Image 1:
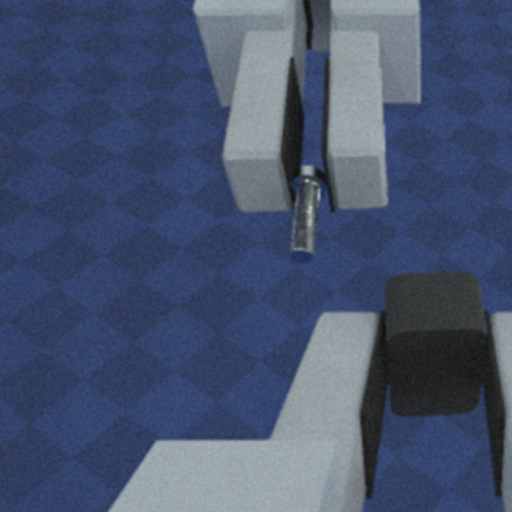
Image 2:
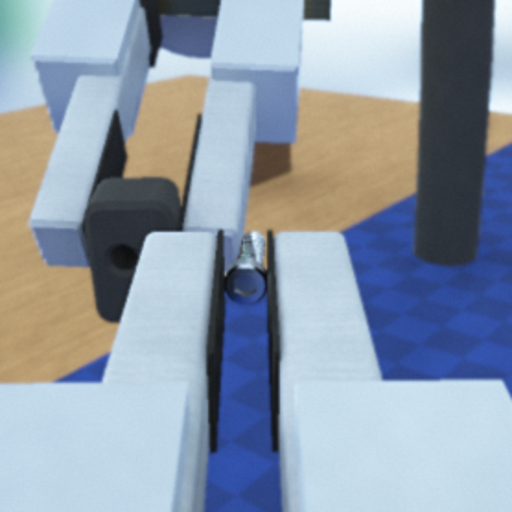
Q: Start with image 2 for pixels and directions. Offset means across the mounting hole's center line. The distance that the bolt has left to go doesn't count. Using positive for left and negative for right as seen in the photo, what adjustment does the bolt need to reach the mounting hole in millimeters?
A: +26 mm

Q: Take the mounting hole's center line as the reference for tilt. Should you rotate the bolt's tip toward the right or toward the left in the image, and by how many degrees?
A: Toward the left, 5°

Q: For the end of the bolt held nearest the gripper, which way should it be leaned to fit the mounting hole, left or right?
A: right

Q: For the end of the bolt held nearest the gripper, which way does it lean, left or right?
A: left

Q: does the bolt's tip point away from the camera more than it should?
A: yes

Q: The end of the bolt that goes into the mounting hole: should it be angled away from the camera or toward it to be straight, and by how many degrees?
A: Toward the camera, 5°

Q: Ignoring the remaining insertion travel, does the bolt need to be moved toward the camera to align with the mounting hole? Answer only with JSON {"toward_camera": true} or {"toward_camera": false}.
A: {"toward_camera": false}

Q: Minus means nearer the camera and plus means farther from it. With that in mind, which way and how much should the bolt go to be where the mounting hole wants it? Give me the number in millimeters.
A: +14 mm

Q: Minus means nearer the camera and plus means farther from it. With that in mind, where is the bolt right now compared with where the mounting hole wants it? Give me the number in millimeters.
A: -14 mm
